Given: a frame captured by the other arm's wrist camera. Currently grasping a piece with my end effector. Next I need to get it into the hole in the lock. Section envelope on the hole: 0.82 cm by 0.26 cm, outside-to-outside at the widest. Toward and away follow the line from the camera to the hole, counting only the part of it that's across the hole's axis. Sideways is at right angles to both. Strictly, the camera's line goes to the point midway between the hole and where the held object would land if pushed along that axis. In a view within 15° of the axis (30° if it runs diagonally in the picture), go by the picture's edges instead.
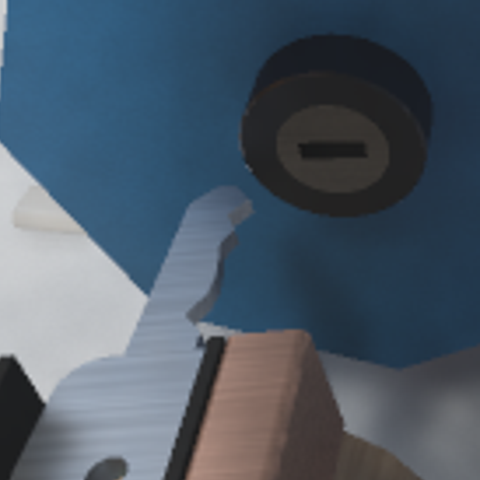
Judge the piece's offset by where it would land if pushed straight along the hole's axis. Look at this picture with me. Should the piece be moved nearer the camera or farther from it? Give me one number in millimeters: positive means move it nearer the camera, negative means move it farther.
+10.0 mm

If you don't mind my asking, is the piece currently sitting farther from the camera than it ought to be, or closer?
farther

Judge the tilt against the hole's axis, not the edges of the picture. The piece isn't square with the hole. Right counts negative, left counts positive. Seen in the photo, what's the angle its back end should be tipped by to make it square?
-1.6°

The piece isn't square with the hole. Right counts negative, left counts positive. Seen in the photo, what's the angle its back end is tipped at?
1.6°
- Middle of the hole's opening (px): (333, 150)
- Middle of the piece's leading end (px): (229, 192)
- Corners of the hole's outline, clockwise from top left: (298, 142), (364, 141), (367, 157), (301, 159)
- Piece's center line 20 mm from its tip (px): (183, 306)
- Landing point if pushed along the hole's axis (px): (232, 184)
